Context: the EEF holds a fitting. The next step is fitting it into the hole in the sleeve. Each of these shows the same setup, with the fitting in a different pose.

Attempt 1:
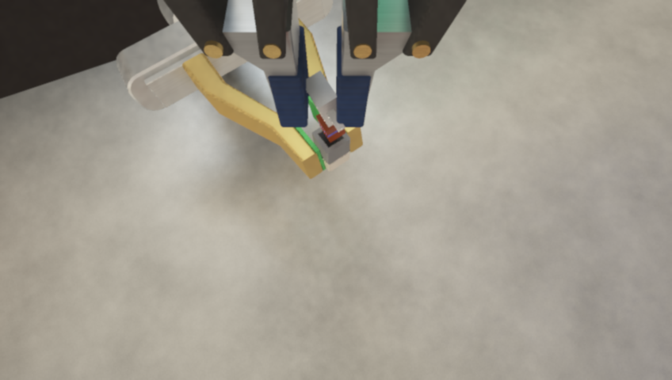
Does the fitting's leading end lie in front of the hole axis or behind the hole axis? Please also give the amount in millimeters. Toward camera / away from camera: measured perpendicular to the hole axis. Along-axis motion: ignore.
1.0 mm behind
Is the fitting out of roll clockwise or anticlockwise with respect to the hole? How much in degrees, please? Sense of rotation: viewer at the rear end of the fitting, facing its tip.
4.2 degrees clockwise
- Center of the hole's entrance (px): (330, 135)
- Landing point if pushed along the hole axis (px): (333, 133)
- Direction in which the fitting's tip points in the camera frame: [0.12, 0.17, 0.98]

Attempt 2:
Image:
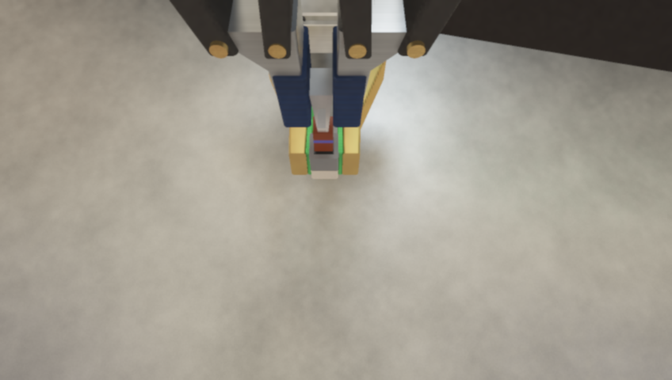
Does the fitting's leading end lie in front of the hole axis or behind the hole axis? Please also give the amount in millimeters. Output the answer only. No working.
0.0 mm
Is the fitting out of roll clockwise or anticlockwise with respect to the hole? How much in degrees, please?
0.0 degrees
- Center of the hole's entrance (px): (323, 145)
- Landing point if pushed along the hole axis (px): (323, 145)
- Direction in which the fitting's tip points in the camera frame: [-0.01, 0.39, 0.92]

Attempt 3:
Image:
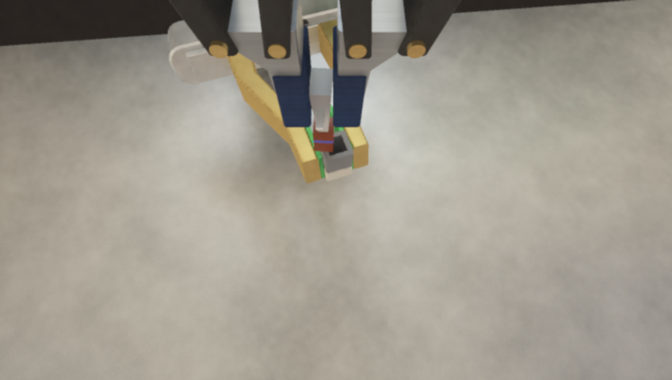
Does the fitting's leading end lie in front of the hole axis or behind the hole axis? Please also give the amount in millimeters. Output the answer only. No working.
1.2 mm in front
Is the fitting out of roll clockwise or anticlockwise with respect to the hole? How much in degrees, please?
21.7 degrees clockwise
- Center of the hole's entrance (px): (335, 145)
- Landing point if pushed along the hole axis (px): (324, 147)
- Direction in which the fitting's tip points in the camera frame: [0.00, 0.39, 0.92]

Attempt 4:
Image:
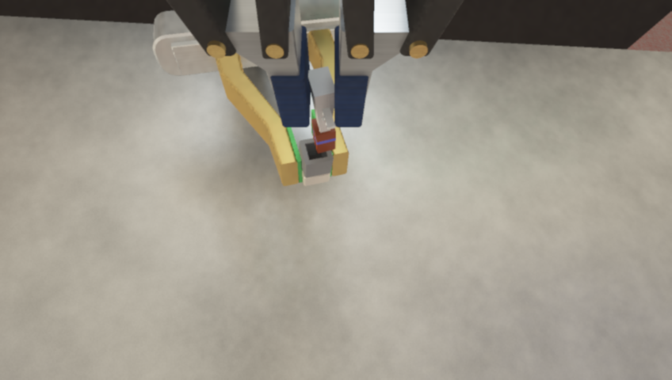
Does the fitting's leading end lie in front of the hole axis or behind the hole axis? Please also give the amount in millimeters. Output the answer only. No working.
1.3 mm behind
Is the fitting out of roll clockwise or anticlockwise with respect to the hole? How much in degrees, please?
0.1 degrees clockwise
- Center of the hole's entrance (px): (316, 150)
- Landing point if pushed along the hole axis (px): (323, 148)
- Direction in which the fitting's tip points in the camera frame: [0.00, 0.39, 0.92]

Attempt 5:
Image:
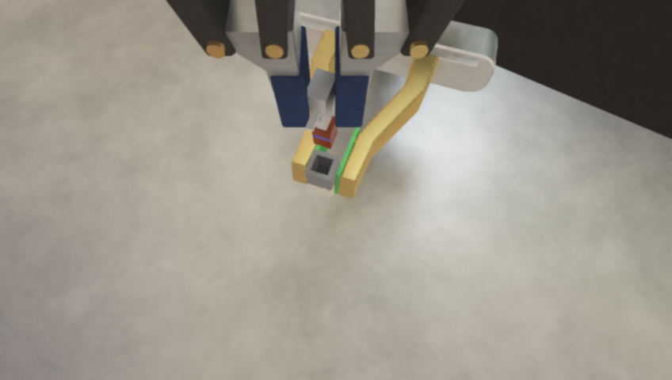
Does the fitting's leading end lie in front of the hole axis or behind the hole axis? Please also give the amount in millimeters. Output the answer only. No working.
7.8 mm behind
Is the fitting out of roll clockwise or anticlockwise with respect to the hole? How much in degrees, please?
1.0 degrees clockwise
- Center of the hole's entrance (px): (322, 164)
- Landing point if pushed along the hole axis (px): (326, 149)
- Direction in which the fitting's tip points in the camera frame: [0.01, 0.31, 0.95]

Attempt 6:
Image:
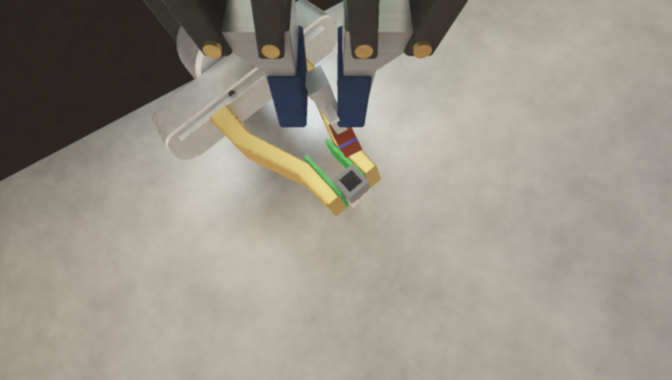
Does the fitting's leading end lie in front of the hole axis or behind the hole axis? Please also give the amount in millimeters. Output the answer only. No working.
6.1 mm behind
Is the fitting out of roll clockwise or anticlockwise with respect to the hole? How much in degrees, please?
17.3 degrees clockwise
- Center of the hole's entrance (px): (350, 180)
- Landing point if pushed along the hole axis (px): (355, 167)
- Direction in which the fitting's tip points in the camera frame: [0.34, 0.46, 0.82]

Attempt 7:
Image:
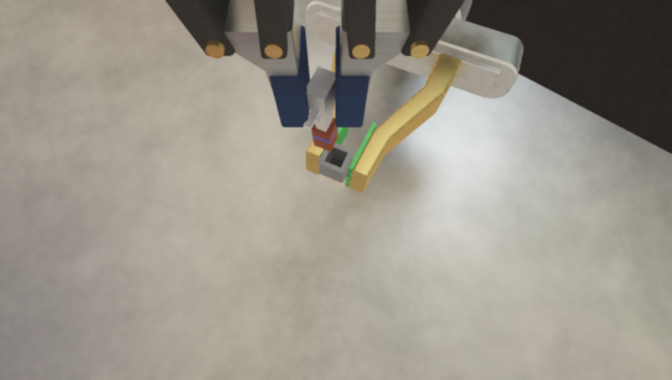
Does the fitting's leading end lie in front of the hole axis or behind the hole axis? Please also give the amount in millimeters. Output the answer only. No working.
2.4 mm behind
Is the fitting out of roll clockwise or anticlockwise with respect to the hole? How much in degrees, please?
0.7 degrees anticlockwise
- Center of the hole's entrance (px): (336, 156)
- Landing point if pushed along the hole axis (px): (327, 152)
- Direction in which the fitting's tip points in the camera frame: [0.02, 0.35, 0.94]

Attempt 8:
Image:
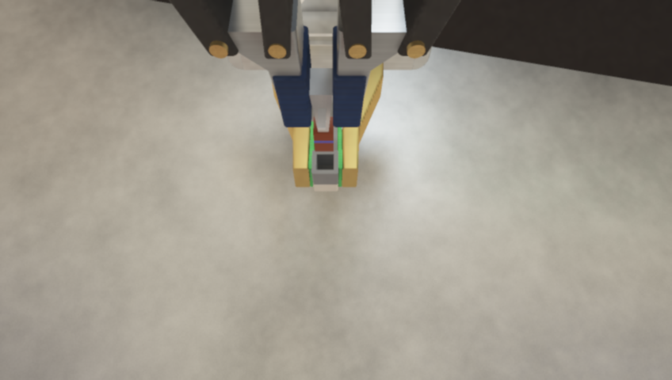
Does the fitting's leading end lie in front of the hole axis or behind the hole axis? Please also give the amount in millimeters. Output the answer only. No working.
0.0 mm
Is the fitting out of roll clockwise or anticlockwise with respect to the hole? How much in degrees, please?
0.0 degrees
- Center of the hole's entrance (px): (325, 161)
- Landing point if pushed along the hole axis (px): (325, 161)
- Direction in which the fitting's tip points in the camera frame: [0.00, 0.39, 0.92]
